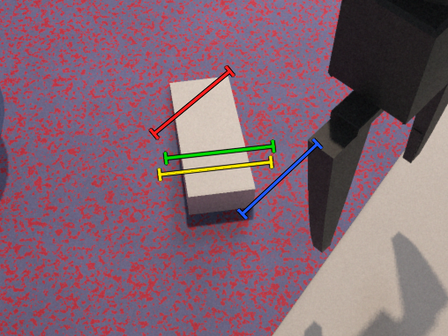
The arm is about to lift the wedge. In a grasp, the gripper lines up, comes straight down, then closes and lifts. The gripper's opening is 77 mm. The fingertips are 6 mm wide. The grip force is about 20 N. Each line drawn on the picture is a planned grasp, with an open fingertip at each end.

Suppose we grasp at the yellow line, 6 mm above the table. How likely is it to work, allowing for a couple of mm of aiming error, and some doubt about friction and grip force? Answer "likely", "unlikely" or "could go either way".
likely
